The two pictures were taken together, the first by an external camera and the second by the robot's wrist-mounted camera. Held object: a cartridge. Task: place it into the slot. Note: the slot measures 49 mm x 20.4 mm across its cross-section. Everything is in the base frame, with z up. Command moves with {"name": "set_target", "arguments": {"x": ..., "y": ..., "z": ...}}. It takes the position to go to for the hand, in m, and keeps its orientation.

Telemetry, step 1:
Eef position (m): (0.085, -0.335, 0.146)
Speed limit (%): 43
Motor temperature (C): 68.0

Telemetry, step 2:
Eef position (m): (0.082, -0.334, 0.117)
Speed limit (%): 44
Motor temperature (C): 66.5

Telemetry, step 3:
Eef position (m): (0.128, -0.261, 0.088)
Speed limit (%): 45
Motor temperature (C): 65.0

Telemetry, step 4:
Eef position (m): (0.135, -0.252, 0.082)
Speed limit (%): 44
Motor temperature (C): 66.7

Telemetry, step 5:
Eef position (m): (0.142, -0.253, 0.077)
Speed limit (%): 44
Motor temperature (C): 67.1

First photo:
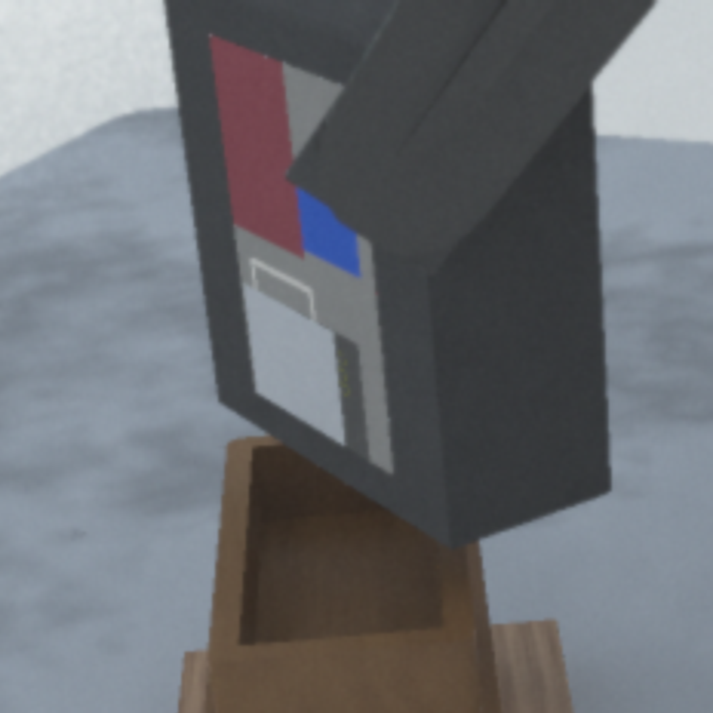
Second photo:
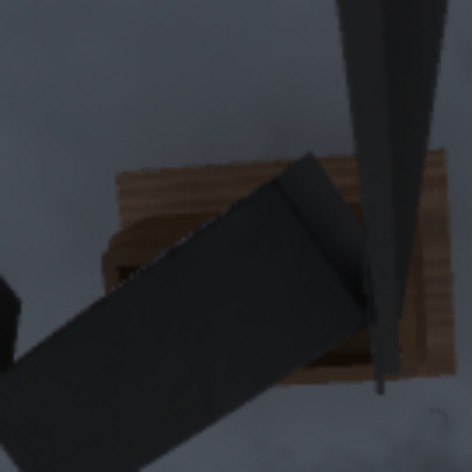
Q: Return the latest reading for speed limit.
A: 44%
